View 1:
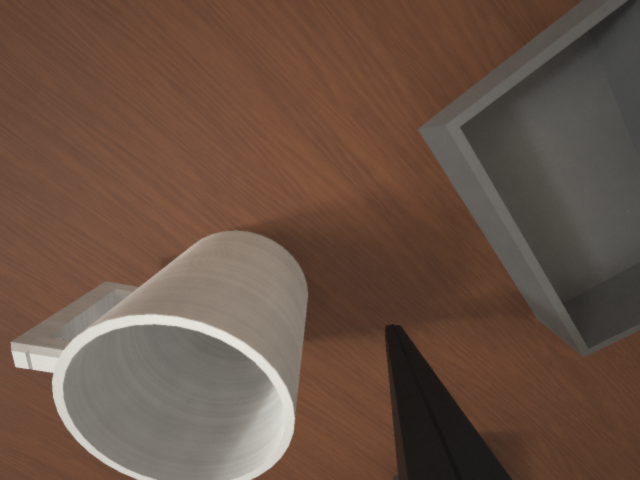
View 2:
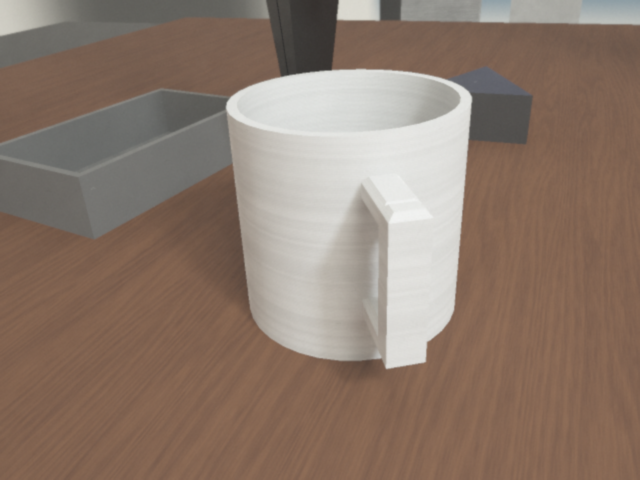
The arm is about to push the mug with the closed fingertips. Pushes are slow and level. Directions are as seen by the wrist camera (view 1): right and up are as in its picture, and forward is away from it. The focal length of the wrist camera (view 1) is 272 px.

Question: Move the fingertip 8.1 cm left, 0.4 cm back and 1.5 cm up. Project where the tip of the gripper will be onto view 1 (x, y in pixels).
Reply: (258, 306)

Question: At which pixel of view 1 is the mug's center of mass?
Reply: (212, 326)

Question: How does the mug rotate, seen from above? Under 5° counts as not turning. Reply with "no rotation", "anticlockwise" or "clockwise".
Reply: no rotation

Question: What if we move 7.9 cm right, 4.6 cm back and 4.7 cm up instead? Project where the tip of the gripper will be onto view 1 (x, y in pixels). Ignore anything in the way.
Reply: (597, 256)

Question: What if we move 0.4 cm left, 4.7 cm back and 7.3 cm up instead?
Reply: (410, 199)
